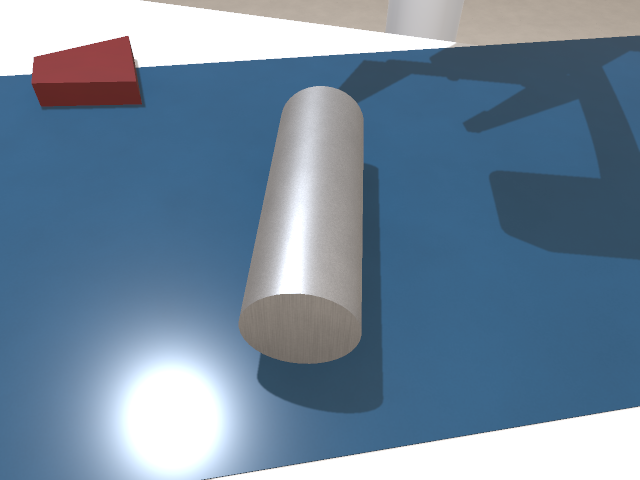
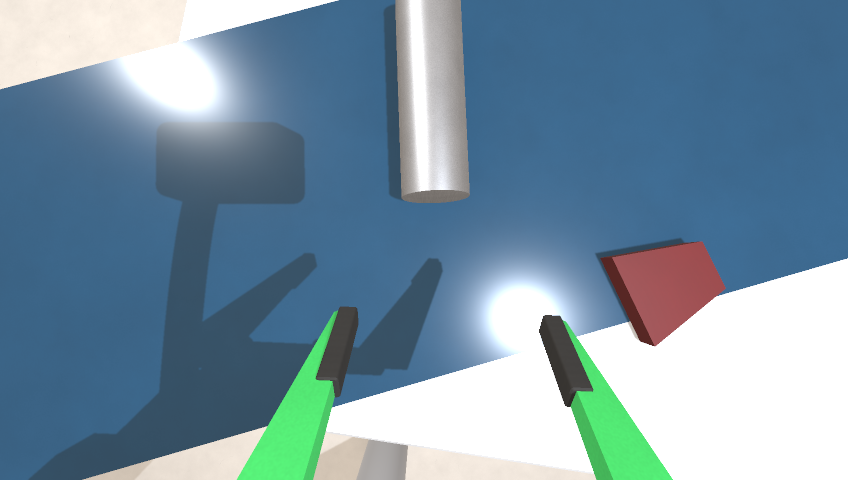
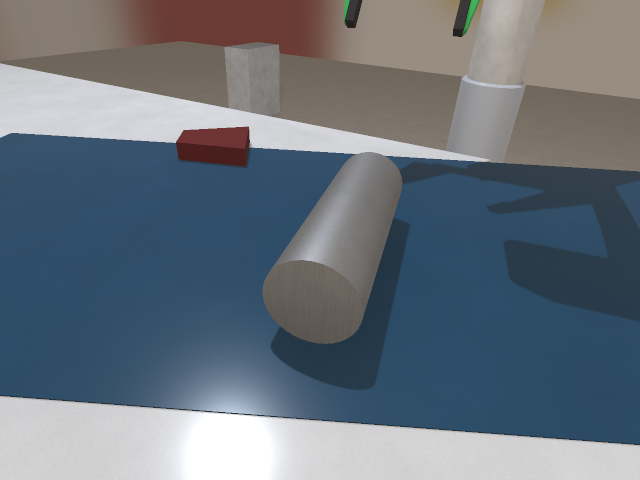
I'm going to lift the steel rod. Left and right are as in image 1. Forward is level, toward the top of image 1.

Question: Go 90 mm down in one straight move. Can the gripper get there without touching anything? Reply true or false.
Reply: true
